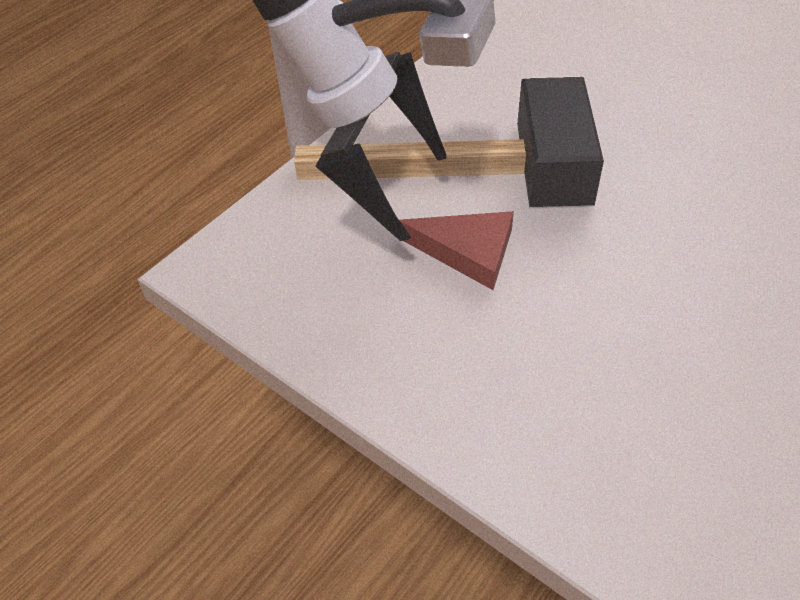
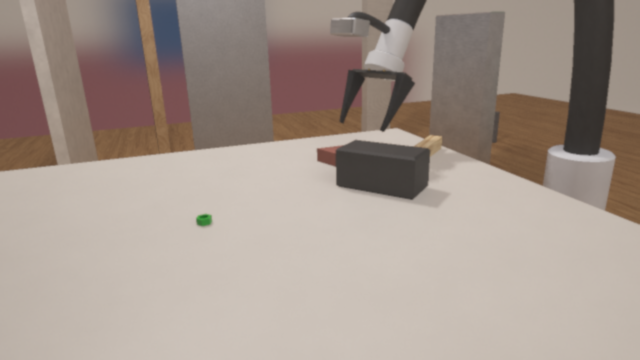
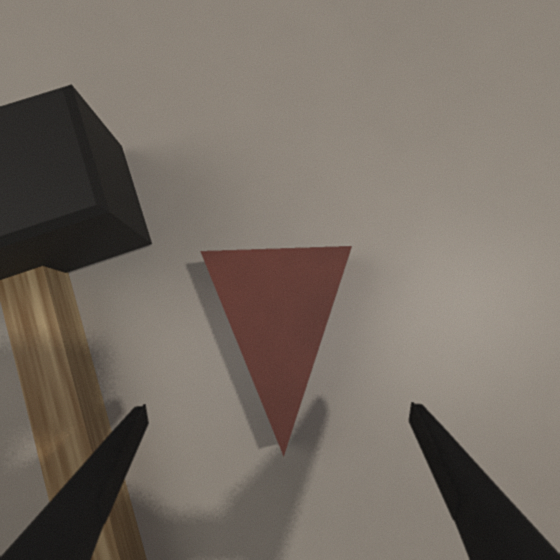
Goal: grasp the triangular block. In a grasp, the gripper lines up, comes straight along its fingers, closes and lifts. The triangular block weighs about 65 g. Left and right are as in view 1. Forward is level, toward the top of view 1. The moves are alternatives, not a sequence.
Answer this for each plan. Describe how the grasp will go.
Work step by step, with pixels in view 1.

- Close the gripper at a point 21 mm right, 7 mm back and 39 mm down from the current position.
Open fingertips: (434, 277) and (466, 199)
Their height above the table: 14 mm
Way in: clear.
The fingers overlap it by 13 mm from their tips.
Width at the pads: 37 mm
Once gripped, the pads press on it about 20° from head-on.
Weight: about 65 g
Center of mass: (467, 243)
The pads can hold that.
Answer: It's held firmly, and lifts cleanly.

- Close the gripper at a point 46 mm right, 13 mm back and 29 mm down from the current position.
Open fingertips: (467, 274) and (496, 195)
Their height above the table: 24 mm
Way in: clear.
The fingers overlap it by 1 mm from their tips.
They meet a corner or a slope.
That's too steep for friction to hold.
Answer: It slips out as the fingers close.

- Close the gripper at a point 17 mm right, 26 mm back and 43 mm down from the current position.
Open fingertips: (430, 299) and (462, 218)
Their height above the table: 10 mm
Way in: clear.
The fingers overlap it by 17 mm from their tips.
Width at the pads: 36 mm
Once gripped, the pads press on it about 20° from head-on.
Weight: about 65 g
Center of mass: (467, 243)
The pads can hold that.
Answer: It's held firmly, and lifts cleanly.

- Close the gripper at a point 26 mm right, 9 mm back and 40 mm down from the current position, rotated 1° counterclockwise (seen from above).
Open fingertips: (441, 281) and (472, 202)
Their height above the table: 13 mm
Way in: clear.
The fingers overlap it by 14 mm from their tips.
Width at the pads: 42 mm
Once gripped, the pads press on it about 20° from head-on.
Weight: about 65 g
Center of mass: (467, 243)
The pads can hold that.
Answer: It's held firmly, and lifts cleanly.

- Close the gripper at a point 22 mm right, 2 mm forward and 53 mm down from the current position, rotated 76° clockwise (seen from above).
Open fingertips: (396, 238) and (506, 241)
Their height above the table: 0 mm
Way in: a finger hits the triangular block at (511, 211).
Answer: A finger hits the triangular block on the way in.
